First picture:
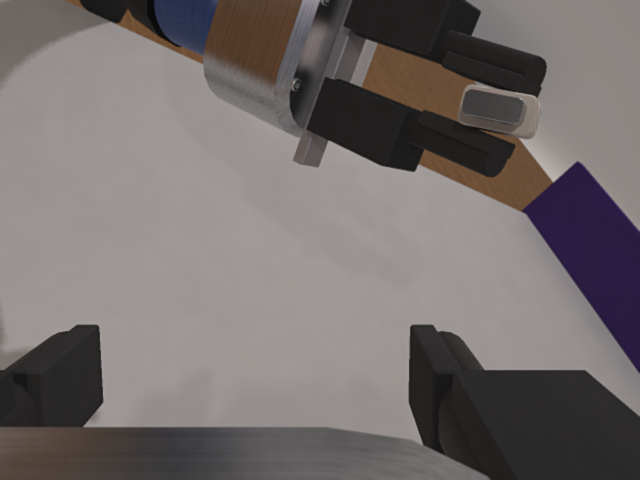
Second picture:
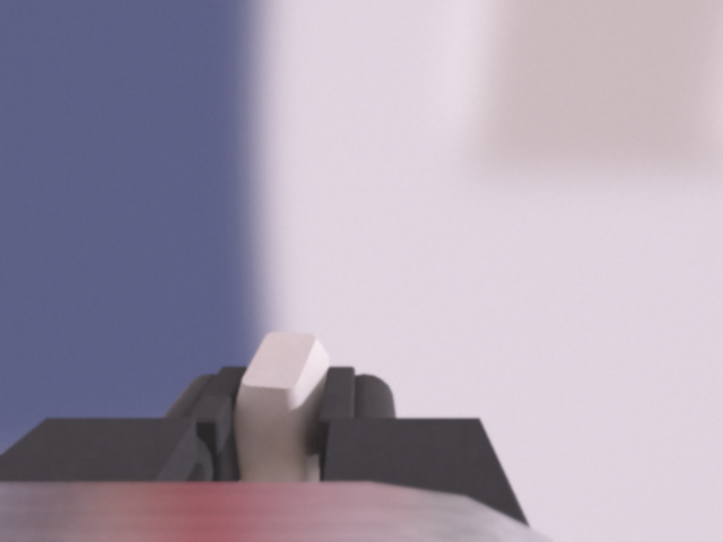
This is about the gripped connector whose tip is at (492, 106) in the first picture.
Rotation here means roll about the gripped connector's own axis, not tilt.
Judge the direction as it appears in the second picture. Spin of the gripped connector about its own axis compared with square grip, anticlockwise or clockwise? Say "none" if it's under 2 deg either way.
Clockwise
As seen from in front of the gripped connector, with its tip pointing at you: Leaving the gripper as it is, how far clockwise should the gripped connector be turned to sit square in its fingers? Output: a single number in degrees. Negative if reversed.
9
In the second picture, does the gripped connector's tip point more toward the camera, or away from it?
Away
